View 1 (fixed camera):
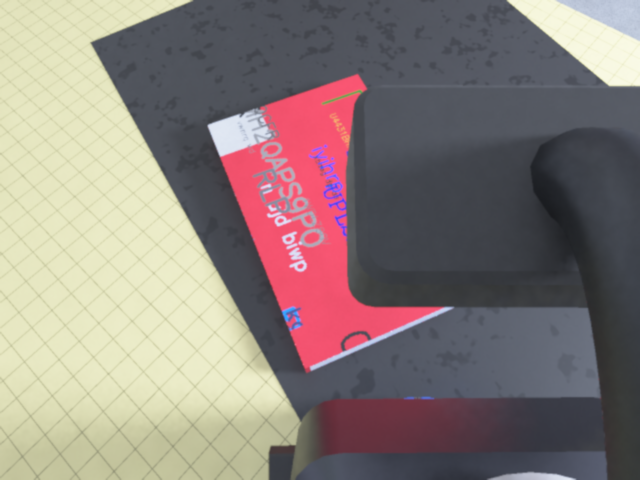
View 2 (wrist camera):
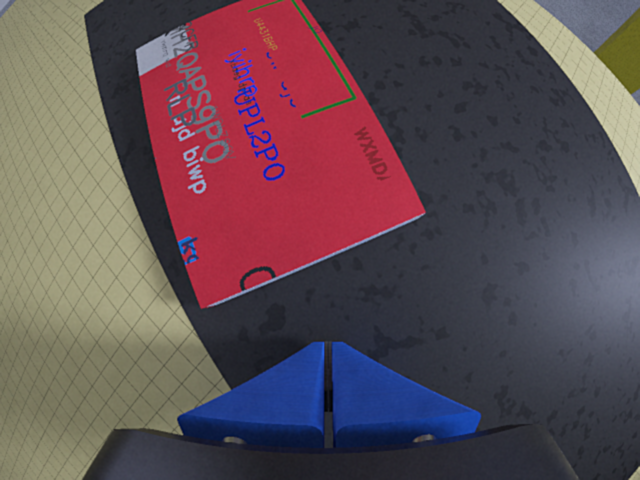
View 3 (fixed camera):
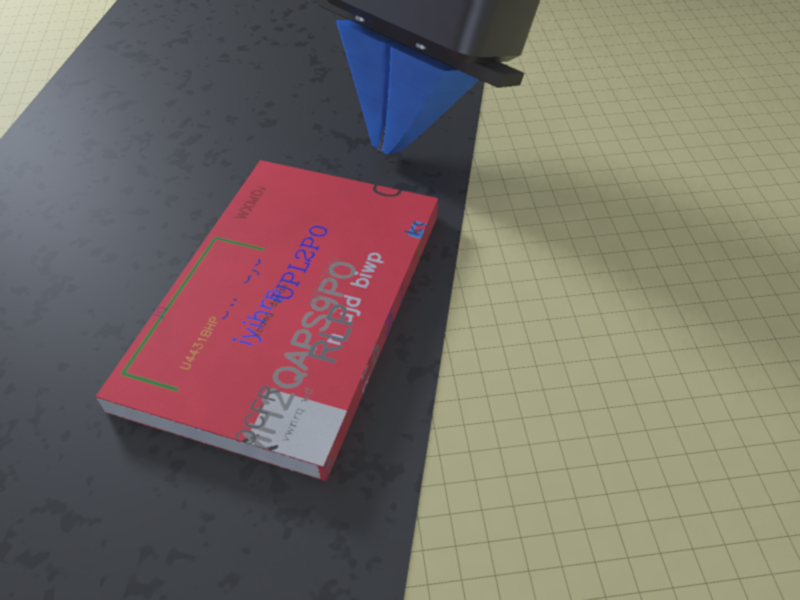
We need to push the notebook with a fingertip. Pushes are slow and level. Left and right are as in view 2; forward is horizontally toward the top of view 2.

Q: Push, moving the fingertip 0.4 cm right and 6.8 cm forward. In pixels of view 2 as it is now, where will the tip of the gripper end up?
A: (337, 164)

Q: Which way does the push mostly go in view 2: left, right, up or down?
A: up

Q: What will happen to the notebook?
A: It slides, and turns counterclockwise by about 15° (seen from above).
